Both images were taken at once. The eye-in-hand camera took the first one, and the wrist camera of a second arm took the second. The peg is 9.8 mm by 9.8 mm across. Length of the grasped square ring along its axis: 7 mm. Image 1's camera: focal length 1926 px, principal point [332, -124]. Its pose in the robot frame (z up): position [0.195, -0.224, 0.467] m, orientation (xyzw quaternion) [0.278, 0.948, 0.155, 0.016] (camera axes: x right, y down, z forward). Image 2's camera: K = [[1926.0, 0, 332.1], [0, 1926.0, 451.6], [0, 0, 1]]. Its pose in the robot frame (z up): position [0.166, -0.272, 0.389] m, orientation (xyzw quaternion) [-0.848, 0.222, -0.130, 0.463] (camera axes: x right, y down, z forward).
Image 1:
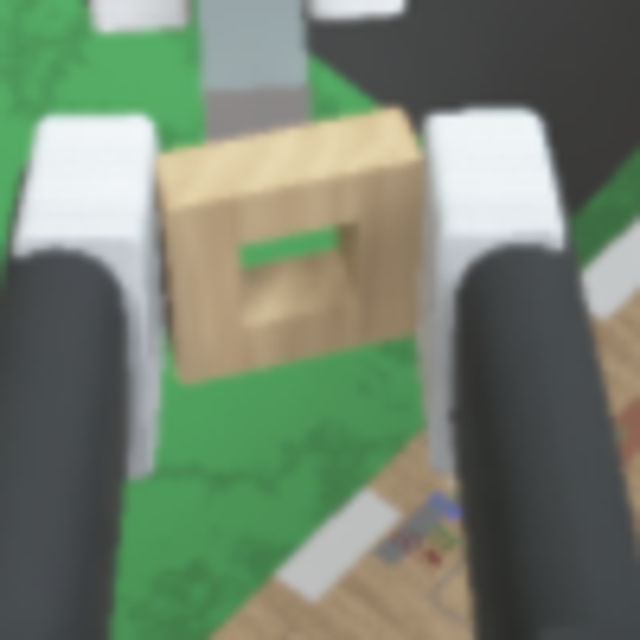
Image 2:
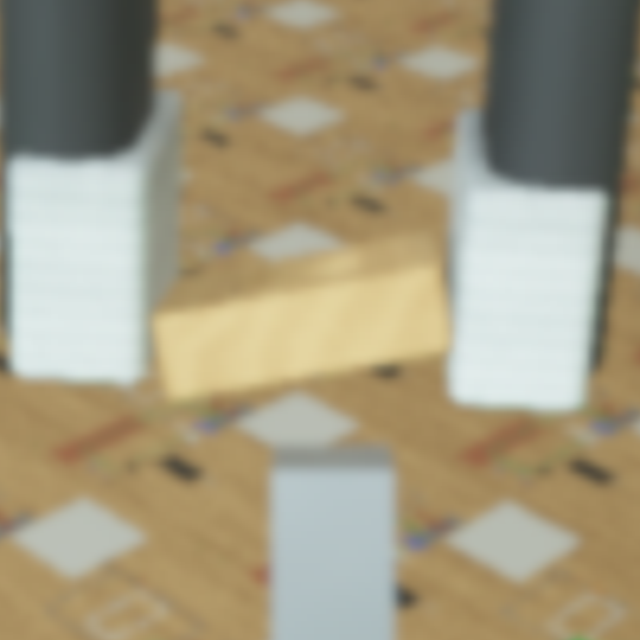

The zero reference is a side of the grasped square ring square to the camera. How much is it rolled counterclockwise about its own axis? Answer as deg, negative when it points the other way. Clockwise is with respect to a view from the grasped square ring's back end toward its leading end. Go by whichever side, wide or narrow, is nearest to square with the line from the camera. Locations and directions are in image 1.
-11.3
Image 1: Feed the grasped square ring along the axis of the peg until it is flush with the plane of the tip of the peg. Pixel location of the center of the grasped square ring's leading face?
[275, 156]
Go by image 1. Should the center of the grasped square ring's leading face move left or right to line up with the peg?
left
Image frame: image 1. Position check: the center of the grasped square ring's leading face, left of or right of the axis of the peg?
right
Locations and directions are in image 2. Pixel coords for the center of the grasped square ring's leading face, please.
[313, 351]
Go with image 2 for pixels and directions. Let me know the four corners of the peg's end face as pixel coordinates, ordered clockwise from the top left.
[274, 443], [390, 443], [394, 470], [271, 470]
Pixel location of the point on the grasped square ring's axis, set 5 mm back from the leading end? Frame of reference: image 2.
[302, 292]
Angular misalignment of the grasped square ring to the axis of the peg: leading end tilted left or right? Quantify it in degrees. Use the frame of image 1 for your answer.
left, 10.5°
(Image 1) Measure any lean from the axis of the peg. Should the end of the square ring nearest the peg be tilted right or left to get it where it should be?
right
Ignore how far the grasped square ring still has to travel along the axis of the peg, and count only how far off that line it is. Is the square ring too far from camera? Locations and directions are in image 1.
Yes
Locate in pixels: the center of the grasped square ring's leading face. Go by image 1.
[280, 219]
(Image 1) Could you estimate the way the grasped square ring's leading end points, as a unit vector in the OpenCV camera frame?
[-0.26, -0.58, 0.77]
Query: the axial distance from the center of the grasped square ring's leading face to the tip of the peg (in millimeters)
8.0 mm
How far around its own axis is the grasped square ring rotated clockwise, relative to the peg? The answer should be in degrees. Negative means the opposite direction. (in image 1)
0.5
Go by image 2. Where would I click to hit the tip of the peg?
[332, 456]
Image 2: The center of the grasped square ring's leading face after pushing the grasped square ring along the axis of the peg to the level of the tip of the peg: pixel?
[314, 445]
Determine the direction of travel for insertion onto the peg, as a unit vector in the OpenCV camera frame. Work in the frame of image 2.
[0.00, 0.98, 0.22]
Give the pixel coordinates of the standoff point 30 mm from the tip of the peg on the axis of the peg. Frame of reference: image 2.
[332, 84]
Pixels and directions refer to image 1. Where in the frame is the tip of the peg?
[257, 125]
